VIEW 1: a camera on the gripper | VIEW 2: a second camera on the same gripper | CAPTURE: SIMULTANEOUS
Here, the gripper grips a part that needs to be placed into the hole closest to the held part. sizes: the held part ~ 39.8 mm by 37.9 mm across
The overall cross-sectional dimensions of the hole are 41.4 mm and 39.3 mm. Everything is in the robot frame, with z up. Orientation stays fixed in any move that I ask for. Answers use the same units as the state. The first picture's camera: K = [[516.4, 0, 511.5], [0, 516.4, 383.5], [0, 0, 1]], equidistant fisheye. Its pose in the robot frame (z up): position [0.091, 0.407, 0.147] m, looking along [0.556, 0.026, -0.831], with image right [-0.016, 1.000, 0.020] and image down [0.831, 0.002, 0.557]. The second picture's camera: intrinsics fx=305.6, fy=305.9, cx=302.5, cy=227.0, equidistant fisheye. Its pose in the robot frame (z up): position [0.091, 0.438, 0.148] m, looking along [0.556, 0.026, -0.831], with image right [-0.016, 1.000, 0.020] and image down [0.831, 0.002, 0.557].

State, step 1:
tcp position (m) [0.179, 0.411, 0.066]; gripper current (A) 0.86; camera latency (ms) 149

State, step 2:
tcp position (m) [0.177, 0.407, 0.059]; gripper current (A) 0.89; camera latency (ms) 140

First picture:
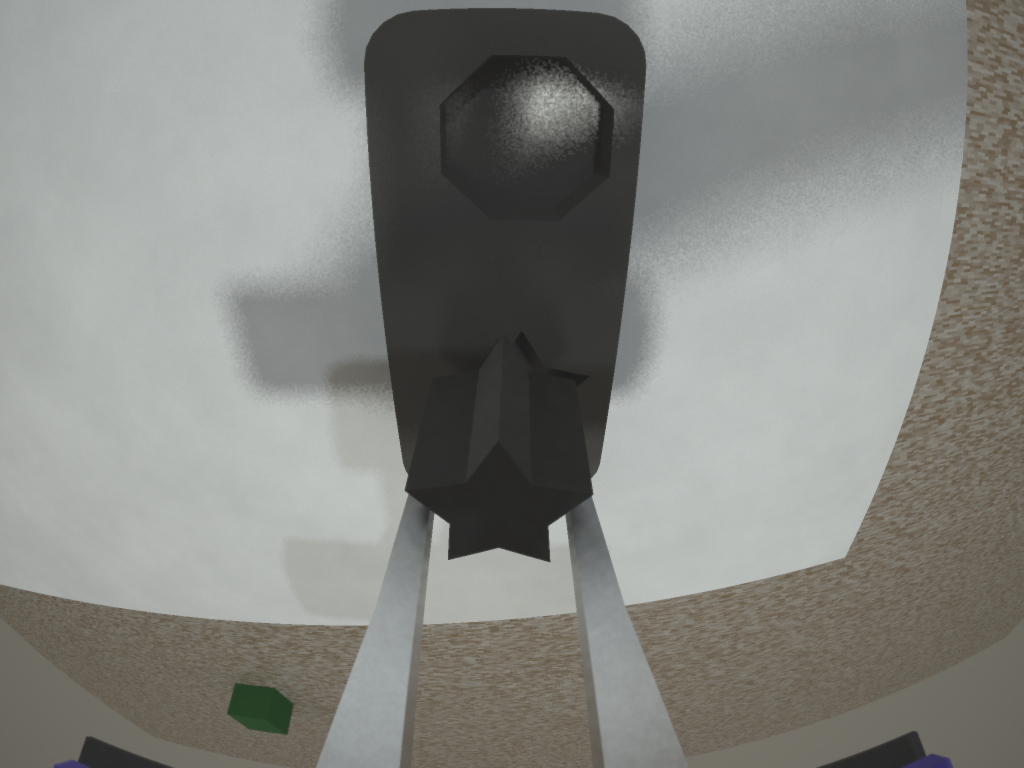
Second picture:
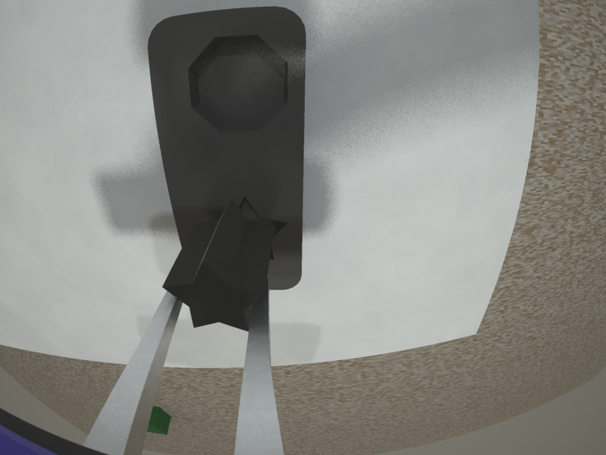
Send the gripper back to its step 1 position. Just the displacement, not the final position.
[0.002, 0.004, 0.007]
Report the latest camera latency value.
140 ms
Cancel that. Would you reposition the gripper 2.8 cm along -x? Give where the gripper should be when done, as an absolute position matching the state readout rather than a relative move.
[0.149, 0.407, 0.059]
